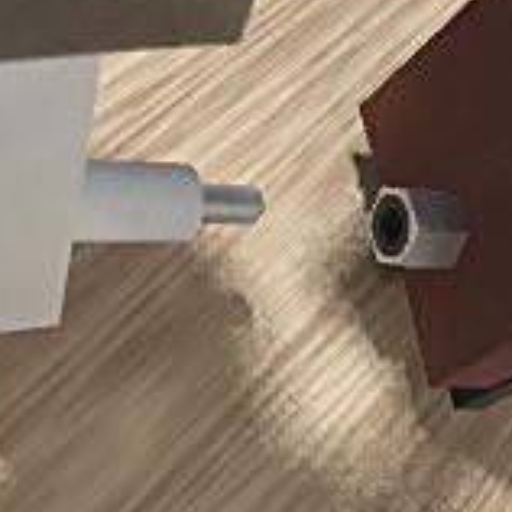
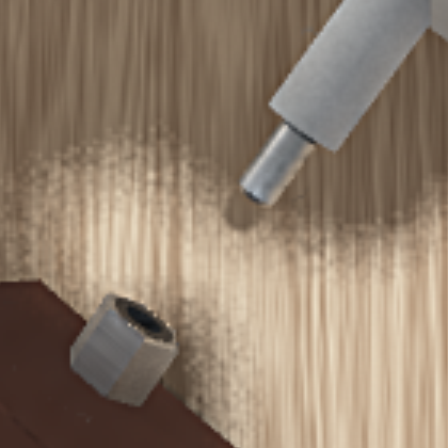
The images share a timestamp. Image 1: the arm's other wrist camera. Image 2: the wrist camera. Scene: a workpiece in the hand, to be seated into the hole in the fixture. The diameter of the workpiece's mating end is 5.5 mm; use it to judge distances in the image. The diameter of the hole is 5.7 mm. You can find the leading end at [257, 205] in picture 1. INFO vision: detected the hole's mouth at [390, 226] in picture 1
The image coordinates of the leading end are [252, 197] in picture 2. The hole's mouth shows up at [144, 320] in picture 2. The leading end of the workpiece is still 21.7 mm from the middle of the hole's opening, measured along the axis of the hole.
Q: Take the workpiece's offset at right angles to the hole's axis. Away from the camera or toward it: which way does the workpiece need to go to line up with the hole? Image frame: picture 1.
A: toward

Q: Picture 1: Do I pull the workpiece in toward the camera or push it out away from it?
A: Pull it in toward the camera, 1.3 mm.

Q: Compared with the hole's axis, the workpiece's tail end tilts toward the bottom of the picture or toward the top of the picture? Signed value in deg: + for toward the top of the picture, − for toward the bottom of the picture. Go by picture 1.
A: 0
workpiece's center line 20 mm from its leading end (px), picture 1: [122, 200]
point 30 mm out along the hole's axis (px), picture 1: [207, 218]
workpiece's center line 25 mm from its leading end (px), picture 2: [368, 37]
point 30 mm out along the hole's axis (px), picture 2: [275, 133]
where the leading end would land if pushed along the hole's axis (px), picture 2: [158, 331]
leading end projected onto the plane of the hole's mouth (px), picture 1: [385, 211]

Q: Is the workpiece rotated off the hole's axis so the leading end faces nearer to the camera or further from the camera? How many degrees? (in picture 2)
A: 0°
